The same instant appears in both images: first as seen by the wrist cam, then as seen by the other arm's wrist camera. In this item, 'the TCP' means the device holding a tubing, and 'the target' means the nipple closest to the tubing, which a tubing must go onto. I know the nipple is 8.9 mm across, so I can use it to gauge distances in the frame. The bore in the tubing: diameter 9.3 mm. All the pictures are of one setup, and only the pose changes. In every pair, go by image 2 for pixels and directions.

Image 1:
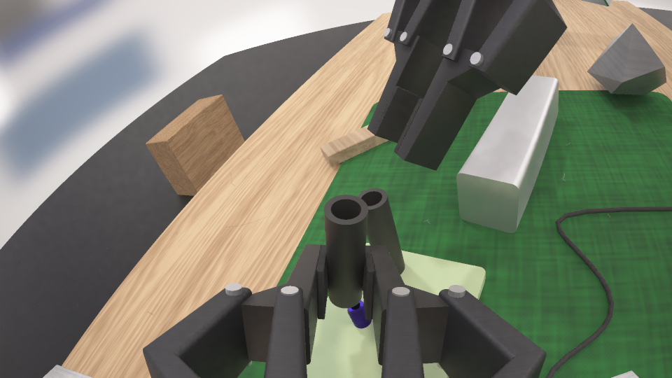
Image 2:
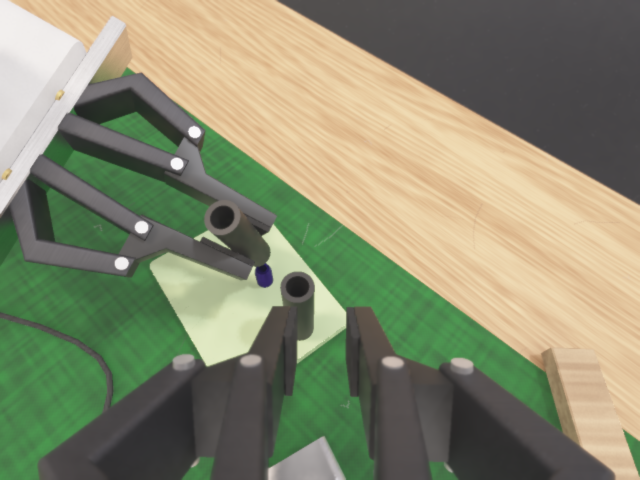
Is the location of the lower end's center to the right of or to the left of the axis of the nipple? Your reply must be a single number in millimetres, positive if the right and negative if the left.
-0.9

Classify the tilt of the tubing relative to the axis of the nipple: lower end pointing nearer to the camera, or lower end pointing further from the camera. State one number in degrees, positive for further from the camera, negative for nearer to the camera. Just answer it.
12

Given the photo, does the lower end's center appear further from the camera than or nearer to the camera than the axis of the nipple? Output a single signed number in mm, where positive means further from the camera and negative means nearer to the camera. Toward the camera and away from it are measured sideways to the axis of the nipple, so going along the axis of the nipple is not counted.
2.1

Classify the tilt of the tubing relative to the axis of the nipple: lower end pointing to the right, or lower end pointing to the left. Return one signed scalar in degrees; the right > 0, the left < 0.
11
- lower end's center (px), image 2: (257, 253)
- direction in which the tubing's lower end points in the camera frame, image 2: [0.13, 0.30, 0.95]

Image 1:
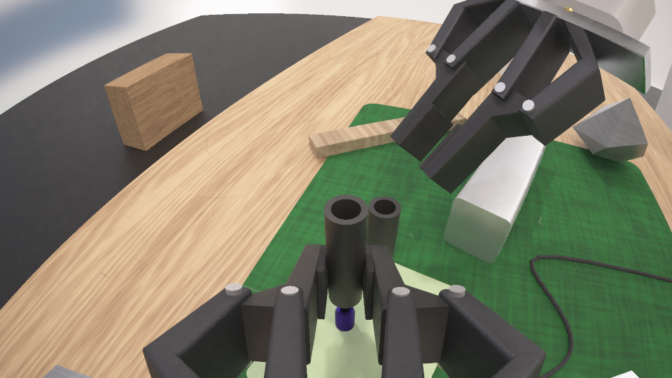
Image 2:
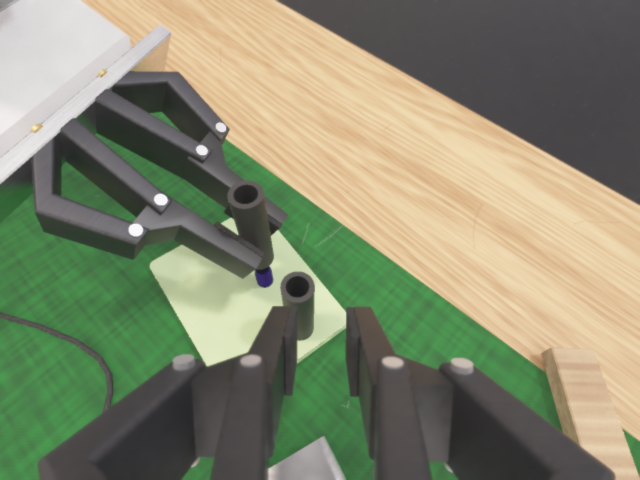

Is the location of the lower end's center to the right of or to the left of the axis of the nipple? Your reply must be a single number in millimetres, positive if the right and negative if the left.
0.0

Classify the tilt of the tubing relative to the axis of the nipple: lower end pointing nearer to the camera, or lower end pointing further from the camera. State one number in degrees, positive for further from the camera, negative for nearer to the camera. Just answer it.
0

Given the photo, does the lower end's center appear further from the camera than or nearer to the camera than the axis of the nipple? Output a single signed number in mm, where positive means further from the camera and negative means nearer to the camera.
0.0

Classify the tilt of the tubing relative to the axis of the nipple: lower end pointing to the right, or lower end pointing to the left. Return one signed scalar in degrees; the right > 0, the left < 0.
0
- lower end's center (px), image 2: (259, 257)
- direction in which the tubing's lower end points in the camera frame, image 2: [0.00, 0.53, 0.85]
